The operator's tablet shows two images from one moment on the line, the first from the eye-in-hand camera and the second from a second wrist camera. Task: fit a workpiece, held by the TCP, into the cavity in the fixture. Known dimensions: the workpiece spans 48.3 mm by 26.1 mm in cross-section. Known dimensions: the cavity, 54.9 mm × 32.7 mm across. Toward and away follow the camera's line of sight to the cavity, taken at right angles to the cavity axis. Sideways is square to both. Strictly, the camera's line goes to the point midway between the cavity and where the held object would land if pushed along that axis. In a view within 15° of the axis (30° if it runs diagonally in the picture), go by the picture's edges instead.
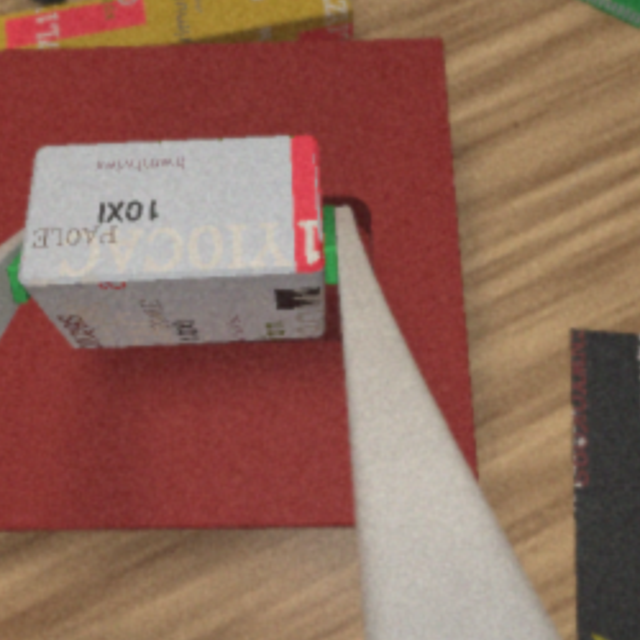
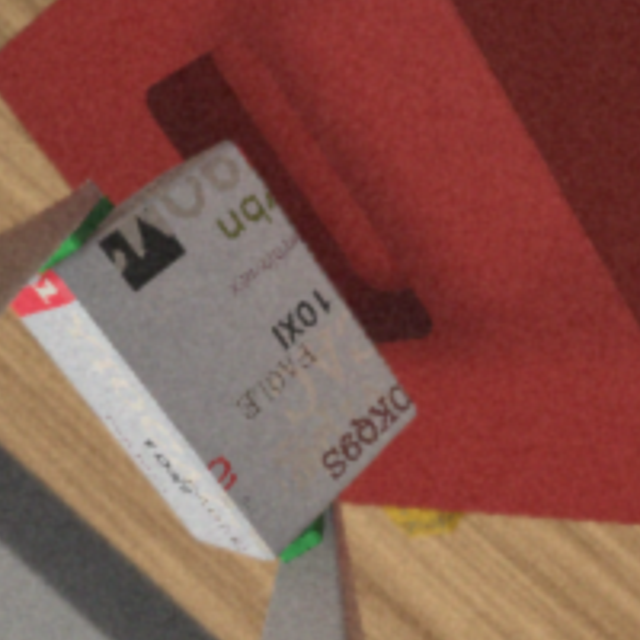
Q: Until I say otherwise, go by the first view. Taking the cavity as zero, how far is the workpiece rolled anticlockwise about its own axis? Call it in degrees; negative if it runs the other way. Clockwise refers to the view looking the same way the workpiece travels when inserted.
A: 3
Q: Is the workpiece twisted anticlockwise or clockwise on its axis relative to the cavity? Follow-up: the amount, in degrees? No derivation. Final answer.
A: Anticlockwise, 3 deg
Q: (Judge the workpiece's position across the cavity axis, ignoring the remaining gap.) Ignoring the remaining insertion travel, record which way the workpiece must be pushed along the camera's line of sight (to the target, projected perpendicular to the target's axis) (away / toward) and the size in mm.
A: Away, 2 mm
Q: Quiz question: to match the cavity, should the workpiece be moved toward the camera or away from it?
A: Away from it
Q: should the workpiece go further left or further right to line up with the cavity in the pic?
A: further right
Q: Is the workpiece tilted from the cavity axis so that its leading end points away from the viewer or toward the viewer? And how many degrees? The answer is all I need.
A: Toward, 5 deg
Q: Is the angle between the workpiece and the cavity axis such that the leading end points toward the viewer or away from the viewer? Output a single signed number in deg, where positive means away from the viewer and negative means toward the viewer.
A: -5
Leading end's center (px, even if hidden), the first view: [199, 281]
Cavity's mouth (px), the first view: [245, 268]
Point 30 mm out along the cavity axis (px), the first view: [224, 216]
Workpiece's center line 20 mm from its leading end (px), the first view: [184, 235]
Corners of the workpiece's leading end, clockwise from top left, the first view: [86, 231], [314, 221], [320, 333], [75, 346]
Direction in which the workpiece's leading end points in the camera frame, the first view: [0.00, 0.49, 0.87]
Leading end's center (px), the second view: [290, 289]
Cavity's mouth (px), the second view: [286, 212]
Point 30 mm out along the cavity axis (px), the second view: [159, 330]
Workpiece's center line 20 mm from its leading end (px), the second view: [193, 372]
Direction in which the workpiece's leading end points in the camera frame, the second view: [0.65, -0.60, 0.47]
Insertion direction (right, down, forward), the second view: [0.56, -0.62, 0.54]
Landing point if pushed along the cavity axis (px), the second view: [336, 243]
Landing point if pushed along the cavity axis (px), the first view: [209, 297]
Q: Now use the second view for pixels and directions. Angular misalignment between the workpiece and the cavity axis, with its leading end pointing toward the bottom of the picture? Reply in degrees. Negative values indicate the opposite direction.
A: 4
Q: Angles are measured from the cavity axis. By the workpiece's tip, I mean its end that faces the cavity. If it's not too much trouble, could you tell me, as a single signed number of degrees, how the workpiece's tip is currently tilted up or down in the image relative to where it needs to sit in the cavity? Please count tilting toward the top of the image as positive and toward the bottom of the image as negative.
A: -4°
